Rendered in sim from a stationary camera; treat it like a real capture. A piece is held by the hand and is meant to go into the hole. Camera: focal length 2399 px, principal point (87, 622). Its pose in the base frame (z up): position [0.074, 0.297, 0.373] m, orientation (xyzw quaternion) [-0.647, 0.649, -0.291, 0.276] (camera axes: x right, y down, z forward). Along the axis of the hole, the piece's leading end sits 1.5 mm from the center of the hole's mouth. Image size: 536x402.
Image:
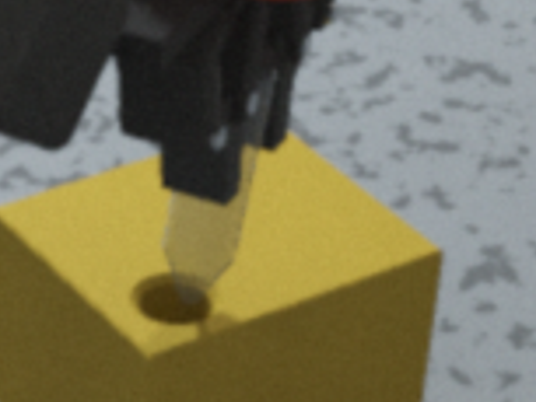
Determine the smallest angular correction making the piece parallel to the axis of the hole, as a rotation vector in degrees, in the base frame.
[-6, 7, 0]
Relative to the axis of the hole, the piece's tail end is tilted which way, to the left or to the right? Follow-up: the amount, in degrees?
right, 6 degrees
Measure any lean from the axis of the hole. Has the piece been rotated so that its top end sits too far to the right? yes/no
yes
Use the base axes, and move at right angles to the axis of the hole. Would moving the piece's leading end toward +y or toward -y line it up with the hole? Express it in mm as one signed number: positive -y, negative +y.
-2.9
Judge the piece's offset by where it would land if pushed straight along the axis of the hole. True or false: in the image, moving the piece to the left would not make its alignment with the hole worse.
True
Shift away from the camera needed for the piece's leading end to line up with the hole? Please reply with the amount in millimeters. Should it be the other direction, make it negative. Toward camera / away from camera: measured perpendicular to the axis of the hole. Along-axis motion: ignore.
1.7
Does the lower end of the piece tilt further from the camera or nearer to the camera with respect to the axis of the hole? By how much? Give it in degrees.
further, 7 degrees
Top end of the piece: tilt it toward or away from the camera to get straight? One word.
away
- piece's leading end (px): (189, 297)
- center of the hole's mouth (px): (175, 298)
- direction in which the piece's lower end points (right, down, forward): [-0.12, 0.64, 0.76]
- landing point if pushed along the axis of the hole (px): (189, 303)
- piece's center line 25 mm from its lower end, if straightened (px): (194, 204)
